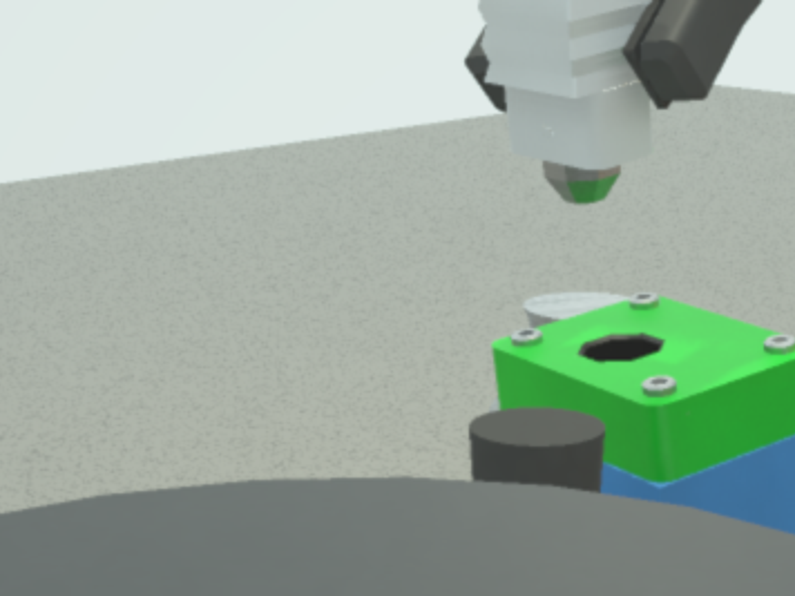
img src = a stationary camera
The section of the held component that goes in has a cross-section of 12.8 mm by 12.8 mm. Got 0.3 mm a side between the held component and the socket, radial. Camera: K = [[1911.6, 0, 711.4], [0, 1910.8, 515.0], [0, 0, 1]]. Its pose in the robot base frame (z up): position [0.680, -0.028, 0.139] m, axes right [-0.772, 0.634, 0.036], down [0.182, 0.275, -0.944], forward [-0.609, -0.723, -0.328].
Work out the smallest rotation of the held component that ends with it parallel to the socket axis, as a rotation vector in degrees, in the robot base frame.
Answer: [2, 0, 0]
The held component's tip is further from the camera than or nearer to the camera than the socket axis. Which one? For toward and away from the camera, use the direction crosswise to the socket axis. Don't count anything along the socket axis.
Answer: Nearer
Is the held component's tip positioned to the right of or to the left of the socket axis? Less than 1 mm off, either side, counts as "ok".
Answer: Left
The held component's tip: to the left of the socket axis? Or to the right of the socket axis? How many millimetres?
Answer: Left, 4 mm
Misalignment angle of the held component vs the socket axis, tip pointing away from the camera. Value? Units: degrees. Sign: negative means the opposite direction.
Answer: 2
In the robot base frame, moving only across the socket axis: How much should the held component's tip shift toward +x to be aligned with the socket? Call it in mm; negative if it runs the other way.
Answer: -4
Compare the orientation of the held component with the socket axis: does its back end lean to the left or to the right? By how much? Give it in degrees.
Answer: Right, 1°
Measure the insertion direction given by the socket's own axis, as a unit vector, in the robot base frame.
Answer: [-0.14, 0.00, -0.99]
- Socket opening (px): x=621, y=347
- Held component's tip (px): x=584, y=198
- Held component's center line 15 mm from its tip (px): x=578, y=109
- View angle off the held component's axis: 74°
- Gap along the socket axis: 27 mm
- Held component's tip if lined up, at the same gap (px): x=606, y=193
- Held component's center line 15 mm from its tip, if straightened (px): x=576, y=108
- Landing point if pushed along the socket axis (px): x=600, y=353
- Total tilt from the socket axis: 2°
